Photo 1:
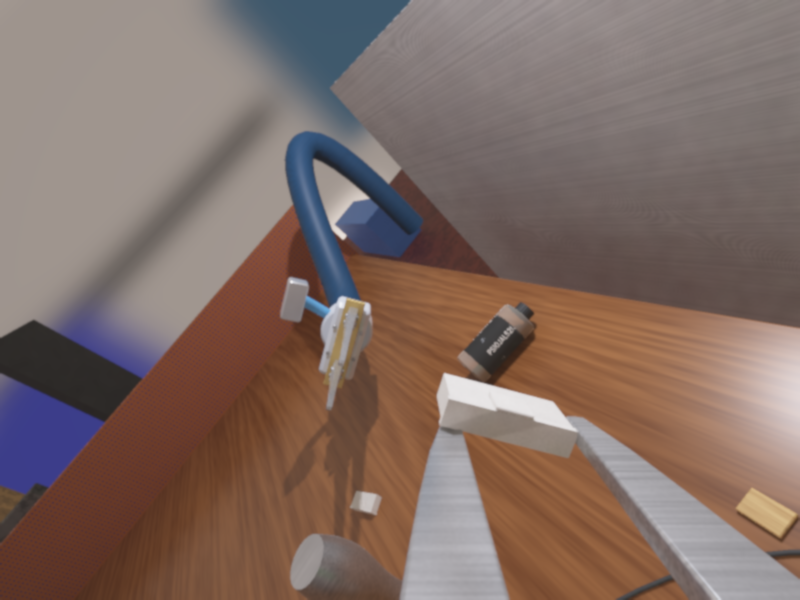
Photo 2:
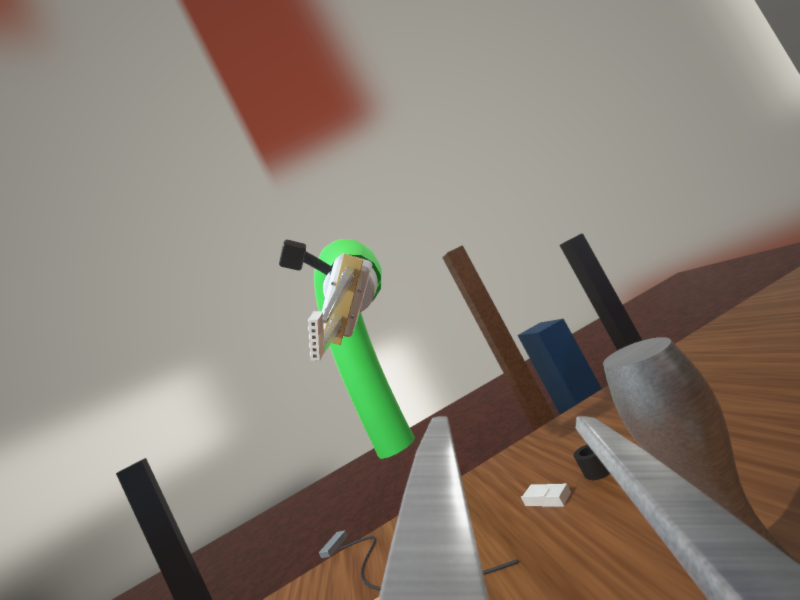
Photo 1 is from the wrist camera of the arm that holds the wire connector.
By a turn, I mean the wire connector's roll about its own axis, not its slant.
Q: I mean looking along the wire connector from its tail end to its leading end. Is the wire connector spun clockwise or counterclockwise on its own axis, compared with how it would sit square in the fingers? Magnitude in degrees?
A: clockwise, 16°
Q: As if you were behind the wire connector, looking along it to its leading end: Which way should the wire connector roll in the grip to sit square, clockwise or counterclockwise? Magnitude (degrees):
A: counterclockwise, 16°
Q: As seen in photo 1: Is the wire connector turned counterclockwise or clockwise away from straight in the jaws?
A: clockwise
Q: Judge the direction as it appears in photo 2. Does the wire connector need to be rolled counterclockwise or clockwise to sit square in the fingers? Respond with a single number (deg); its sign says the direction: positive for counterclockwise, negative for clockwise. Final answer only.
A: -16
